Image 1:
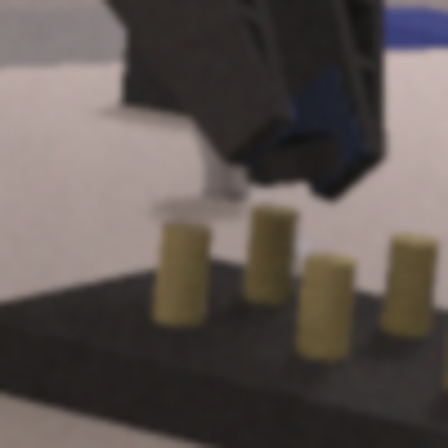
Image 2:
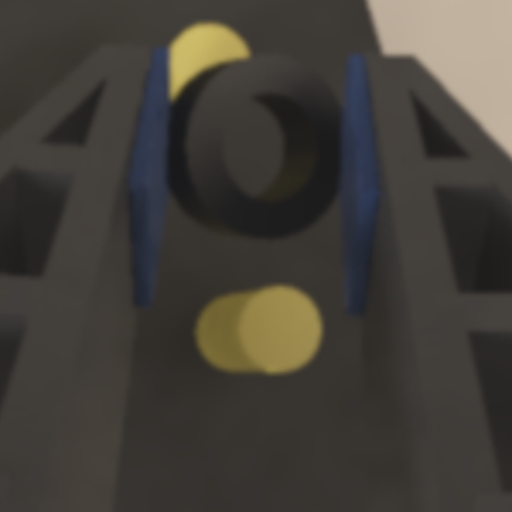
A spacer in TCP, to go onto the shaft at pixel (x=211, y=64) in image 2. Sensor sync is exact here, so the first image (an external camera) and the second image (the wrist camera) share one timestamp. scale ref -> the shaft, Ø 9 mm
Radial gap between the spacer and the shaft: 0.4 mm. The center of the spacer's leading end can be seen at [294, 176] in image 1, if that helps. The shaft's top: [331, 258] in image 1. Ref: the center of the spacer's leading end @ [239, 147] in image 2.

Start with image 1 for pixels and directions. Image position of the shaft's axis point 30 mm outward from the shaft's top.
[348, 84]
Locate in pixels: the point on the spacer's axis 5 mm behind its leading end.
[290, 147]
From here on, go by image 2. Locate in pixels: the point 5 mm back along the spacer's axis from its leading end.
[265, 147]
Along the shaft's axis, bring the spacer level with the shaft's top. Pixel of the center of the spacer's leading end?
[205, 168]
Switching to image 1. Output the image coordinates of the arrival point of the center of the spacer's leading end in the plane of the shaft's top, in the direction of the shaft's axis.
[287, 244]
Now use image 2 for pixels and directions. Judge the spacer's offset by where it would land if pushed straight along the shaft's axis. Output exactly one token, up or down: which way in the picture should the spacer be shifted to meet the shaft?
up
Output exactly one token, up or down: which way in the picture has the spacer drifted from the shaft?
down
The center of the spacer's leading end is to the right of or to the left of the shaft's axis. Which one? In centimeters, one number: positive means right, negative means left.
-0.1
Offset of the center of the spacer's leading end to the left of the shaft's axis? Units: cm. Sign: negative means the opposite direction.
0.1
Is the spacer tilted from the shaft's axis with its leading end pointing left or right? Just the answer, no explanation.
Left
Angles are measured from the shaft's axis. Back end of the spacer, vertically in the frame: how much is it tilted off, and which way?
9.0°, down
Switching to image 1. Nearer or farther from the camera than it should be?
farther
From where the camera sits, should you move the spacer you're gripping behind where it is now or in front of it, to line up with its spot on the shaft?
In front
